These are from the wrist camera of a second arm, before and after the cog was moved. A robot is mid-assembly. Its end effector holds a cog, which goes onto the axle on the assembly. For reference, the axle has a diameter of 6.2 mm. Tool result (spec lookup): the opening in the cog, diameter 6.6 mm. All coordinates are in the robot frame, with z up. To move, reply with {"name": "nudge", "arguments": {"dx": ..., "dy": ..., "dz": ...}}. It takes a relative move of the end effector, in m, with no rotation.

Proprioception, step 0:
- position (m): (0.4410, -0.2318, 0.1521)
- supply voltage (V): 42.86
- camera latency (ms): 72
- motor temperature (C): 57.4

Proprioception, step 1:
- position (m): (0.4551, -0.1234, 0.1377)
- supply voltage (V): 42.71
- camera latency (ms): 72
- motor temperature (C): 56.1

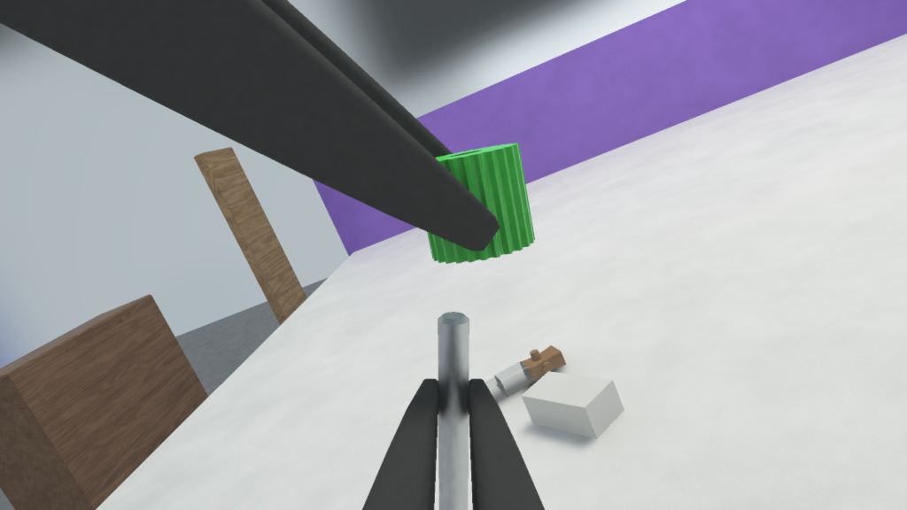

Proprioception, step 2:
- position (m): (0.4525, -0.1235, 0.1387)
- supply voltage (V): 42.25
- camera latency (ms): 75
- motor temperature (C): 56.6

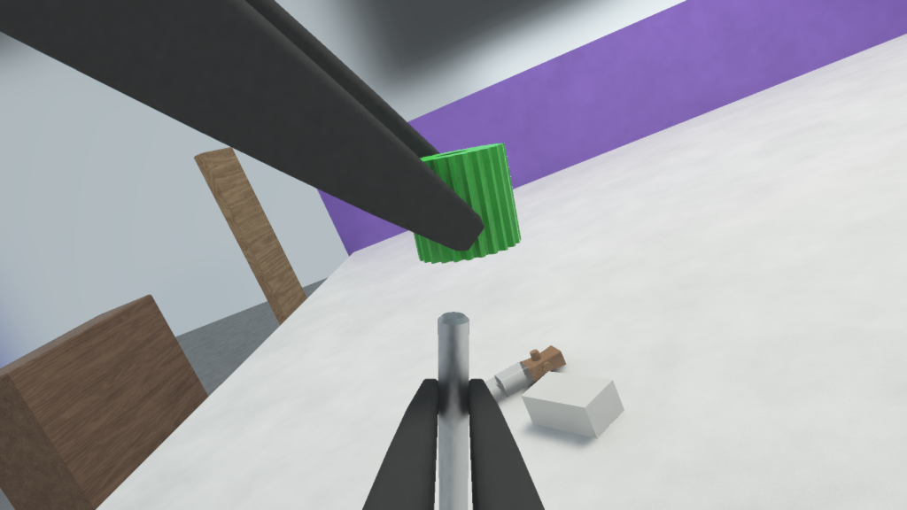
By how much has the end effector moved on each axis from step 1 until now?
(-0.0026, -0.0001, 0.0010)
